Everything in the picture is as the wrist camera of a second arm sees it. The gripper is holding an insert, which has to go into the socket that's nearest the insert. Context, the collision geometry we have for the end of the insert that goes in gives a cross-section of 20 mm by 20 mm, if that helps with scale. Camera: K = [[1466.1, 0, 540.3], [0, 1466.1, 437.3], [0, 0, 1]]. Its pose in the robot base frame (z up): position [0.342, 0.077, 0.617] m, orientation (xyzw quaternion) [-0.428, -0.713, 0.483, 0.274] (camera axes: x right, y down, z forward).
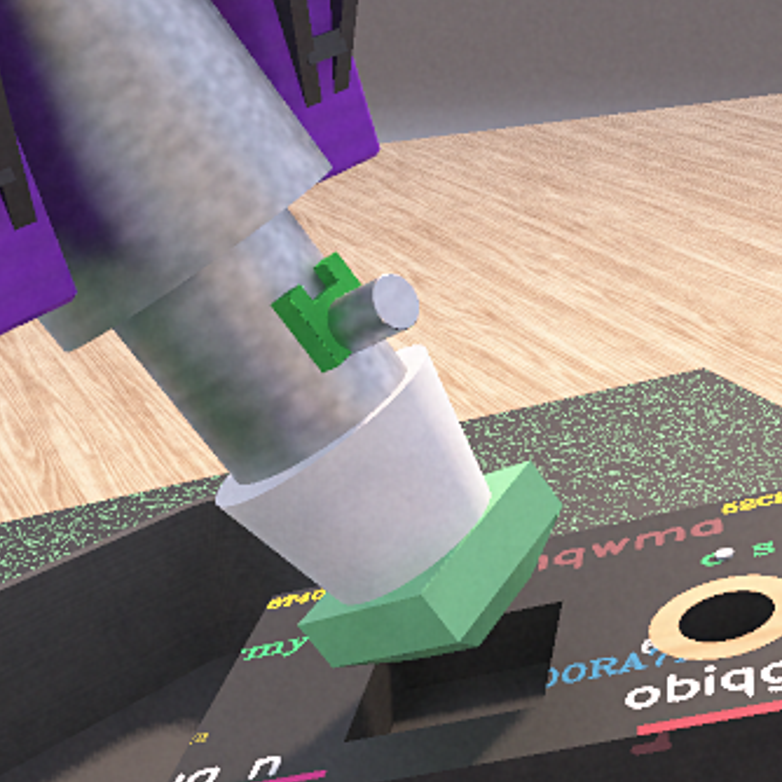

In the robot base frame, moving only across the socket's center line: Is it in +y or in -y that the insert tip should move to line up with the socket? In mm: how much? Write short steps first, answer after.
Move right ≈ -2.9 mm, along [-0.64, 0.73, 0.24]
Move away from the camera ≈ 1.0 mm, along [-0.76, -0.64, -0.08]
y: -2.9 × 0.73 + 1.0 × -0.64 = -2.8 mm
Final answer: -y, 2.8 mm
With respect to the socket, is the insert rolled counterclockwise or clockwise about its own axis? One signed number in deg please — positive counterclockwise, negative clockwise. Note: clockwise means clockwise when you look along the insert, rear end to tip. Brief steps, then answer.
Across its tip, its midline runs from (444, 653) to (497, 584)
Matched to the socket, that would run from (464, 645) to (478, 592)
So it's rolled about 29° clockwise
Final answer: -29
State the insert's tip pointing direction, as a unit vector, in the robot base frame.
[-0.24, 0.49, -0.84]
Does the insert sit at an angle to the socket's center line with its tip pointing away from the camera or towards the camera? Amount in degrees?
towards, 4 deg
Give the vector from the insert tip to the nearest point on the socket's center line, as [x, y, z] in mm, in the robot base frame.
[1.1, -2.8, -0.8]
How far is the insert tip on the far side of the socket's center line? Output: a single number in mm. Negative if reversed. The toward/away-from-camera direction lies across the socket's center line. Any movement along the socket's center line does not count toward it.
-1.0
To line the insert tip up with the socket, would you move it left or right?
left
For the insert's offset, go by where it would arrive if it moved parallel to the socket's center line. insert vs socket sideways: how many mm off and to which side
2.9 mm, right
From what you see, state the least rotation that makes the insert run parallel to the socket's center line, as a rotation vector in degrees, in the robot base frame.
[-16, -8, 0]
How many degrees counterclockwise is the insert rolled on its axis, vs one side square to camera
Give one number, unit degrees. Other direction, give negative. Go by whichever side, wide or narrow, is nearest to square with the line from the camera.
36
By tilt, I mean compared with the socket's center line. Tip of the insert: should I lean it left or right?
Left.
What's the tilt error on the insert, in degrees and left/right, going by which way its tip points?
18° right
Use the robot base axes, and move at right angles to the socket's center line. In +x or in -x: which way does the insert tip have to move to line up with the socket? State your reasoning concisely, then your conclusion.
Move right ≈ -2.9 mm, along [-0.64, 0.73, 0.24]
Move away from the camera ≈ 1.0 mm, along [-0.76, -0.64, -0.08]
x: -2.9 × -0.64 + 1.0 × -0.76 = 1.1 mm
Final answer: +x
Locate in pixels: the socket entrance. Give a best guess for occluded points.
(458, 668)
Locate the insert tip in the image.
(471, 618)
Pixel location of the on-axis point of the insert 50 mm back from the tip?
(153, 210)
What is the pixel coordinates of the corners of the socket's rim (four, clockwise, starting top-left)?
(385, 636), (562, 601), (543, 705), (343, 742)
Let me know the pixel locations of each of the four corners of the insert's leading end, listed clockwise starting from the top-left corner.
(465, 592), (531, 576), (478, 646), (412, 659)
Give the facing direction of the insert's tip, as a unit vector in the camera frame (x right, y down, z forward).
[0.56, 0.77, 0.29]
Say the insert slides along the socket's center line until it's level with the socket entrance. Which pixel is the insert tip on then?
(487, 662)
